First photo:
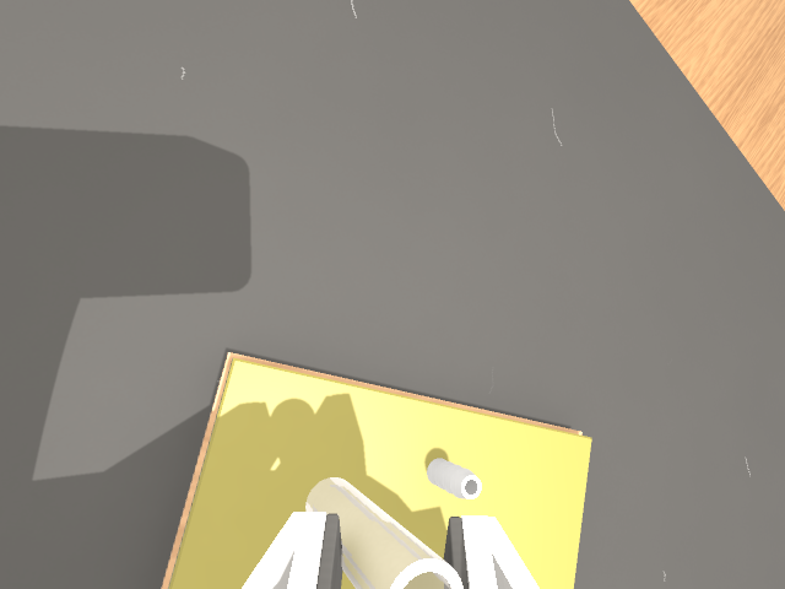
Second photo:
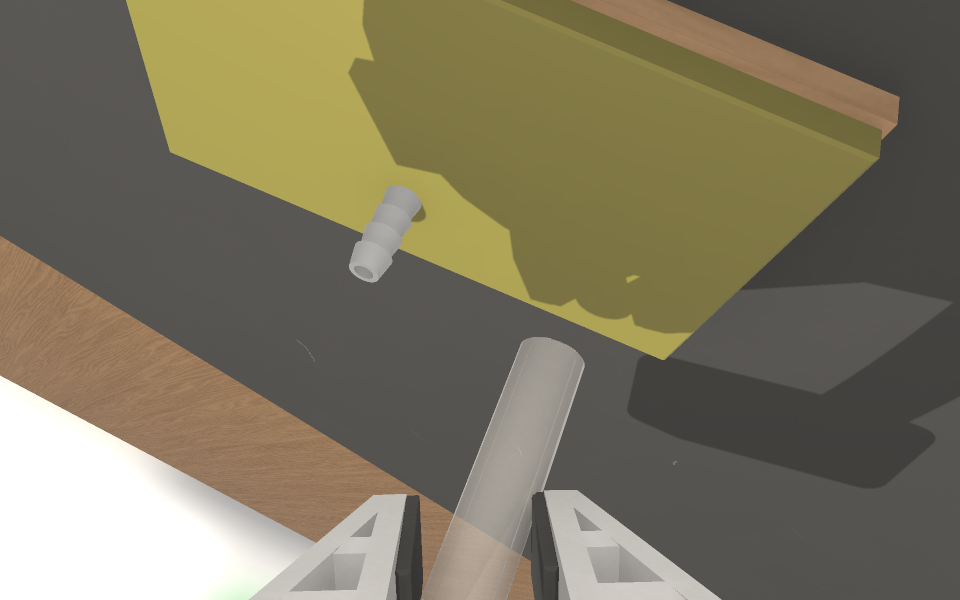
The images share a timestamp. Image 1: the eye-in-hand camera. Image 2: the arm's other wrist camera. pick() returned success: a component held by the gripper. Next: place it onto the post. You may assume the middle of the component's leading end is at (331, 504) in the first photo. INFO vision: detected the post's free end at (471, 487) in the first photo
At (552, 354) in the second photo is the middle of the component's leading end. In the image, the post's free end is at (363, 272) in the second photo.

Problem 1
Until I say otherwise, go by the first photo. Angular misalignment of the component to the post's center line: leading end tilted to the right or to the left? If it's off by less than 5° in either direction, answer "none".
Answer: none

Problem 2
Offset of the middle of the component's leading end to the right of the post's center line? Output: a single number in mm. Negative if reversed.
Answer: -31.7

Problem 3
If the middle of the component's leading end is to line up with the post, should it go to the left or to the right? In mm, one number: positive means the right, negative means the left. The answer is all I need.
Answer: 31.7

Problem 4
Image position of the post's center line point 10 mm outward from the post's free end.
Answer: (497, 499)

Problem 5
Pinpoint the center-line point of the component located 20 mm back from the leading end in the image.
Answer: (365, 541)

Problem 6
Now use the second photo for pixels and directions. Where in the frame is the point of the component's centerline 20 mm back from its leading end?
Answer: (506, 482)

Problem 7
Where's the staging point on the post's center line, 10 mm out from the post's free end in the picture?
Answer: (335, 325)

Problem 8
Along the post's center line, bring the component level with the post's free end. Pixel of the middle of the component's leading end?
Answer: (560, 333)

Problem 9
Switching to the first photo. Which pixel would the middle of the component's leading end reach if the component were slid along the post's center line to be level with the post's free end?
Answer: (326, 498)
